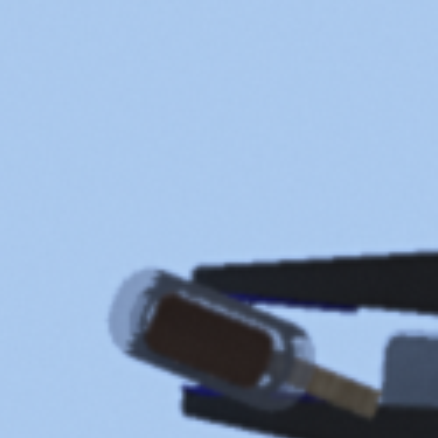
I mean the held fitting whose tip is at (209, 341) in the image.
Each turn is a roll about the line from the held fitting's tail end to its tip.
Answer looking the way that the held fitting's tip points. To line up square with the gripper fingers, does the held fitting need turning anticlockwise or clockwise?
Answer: clockwise
